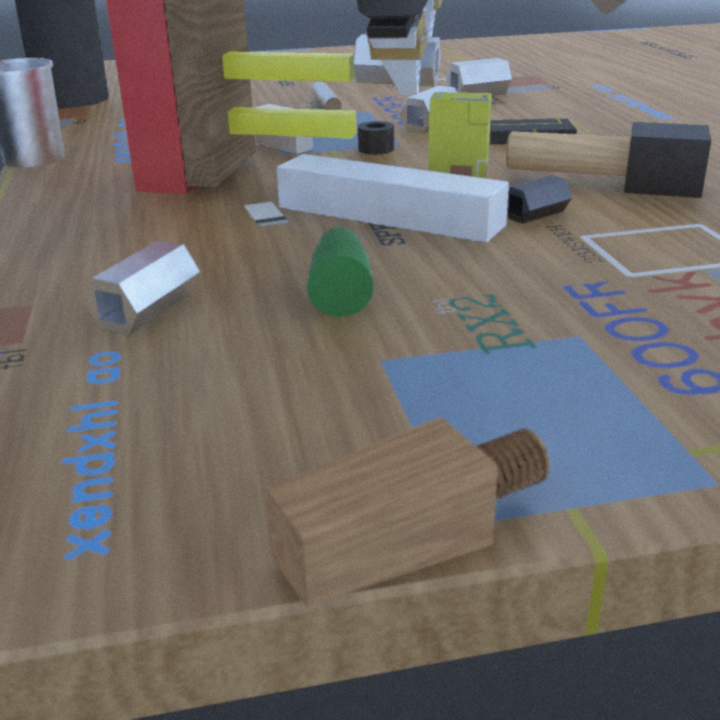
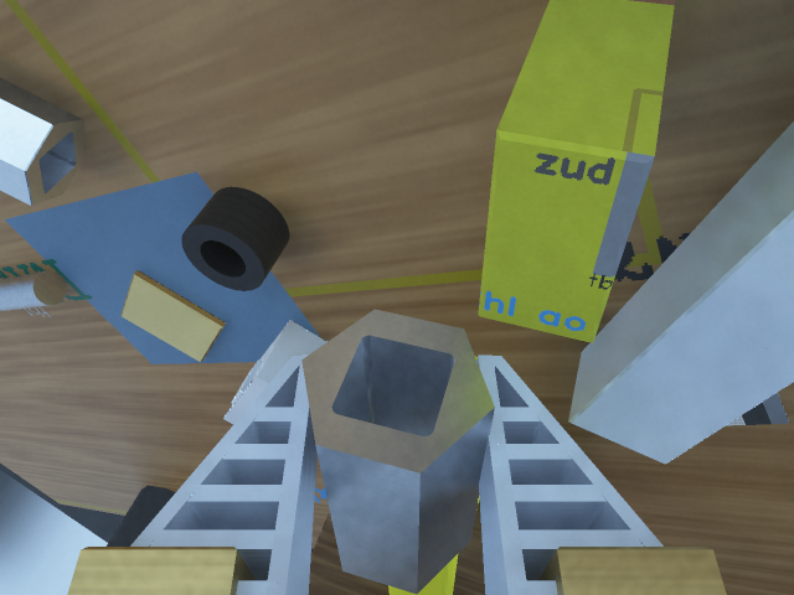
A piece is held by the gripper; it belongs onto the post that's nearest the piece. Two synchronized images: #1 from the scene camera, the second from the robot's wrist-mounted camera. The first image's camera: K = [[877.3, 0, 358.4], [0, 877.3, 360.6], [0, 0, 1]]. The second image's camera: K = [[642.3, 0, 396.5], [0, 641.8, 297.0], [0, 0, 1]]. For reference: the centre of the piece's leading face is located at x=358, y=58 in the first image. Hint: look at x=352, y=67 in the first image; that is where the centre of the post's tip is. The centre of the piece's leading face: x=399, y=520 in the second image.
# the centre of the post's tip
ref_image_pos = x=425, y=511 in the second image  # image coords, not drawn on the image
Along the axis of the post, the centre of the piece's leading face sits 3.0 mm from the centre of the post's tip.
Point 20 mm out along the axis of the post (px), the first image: x=388, y=68
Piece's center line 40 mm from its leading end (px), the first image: x=432, y=62
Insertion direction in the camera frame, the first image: [-0.97, -0.09, 0.21]
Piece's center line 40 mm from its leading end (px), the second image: x=395, y=393
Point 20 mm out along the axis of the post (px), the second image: x=426, y=461
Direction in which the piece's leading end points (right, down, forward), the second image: [0.01, 0.67, 0.74]
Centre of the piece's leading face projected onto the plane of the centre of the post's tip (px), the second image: x=399, y=526
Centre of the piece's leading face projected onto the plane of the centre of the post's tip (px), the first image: x=353, y=58

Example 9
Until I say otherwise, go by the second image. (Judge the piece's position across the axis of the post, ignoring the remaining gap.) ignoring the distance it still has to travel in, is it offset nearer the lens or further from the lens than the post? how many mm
nearer the lens, 2.8 mm

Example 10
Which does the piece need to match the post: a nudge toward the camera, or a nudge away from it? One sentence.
It needs a nudge away from the camera.

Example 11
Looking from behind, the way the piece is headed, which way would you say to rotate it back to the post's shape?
Clockwise.

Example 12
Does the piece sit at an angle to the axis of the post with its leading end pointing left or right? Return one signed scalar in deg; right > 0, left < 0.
0

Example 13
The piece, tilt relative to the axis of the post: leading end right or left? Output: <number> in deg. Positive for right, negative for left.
0

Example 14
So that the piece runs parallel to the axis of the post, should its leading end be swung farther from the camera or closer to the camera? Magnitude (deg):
Farther, 1°

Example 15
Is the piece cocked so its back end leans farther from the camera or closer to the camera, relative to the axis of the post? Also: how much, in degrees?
Farther, 1°

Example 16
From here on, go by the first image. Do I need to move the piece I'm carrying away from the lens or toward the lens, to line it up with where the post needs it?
I need to move it toward the lens.

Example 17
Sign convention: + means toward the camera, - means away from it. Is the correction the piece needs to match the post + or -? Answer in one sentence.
The correction is +.

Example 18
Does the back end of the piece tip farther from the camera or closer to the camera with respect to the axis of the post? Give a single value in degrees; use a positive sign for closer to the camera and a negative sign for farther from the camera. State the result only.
0
